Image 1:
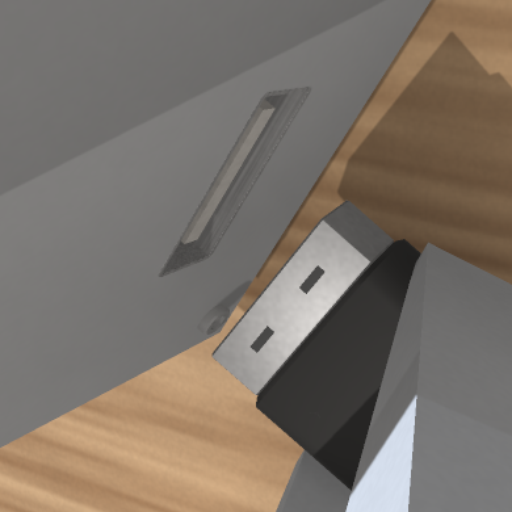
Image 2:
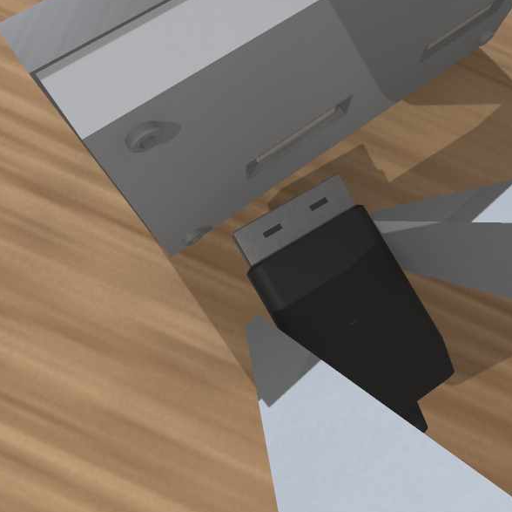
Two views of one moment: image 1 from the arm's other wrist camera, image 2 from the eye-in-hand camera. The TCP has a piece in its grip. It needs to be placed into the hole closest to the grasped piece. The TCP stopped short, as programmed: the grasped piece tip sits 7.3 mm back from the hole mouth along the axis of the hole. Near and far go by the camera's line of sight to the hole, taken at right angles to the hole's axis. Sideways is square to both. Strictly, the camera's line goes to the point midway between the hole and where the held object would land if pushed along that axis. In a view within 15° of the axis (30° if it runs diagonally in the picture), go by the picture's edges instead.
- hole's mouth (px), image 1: [234, 182]
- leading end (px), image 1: [278, 277]
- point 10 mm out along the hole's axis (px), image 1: [307, 246]
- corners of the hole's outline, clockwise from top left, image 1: [264, 96], [308, 90], [208, 255], [160, 274]
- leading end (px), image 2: [284, 204]
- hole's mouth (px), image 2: [299, 137]
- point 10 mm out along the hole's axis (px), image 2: [333, 180]
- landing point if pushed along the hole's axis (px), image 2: [260, 173]
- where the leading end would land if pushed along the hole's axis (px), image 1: [229, 234]
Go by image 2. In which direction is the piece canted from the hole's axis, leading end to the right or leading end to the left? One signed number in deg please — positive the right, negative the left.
7
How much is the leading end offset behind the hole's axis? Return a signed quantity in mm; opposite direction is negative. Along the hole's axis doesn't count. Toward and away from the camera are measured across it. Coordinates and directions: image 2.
3
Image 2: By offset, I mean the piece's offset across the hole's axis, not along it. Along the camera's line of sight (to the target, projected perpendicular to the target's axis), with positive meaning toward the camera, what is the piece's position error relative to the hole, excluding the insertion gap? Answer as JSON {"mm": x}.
{"mm": -3}
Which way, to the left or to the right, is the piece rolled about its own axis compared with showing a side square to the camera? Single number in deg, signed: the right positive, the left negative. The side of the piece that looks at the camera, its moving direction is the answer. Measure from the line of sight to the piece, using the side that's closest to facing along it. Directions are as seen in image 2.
11
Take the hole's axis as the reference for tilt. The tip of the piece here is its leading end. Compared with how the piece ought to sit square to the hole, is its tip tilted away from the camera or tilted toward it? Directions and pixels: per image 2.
Toward it
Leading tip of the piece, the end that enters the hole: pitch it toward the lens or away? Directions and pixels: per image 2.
Away
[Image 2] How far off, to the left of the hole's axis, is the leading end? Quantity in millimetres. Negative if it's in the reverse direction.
10
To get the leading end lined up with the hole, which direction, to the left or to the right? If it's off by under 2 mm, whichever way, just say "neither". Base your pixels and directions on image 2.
right
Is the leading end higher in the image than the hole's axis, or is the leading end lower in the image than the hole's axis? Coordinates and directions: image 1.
lower
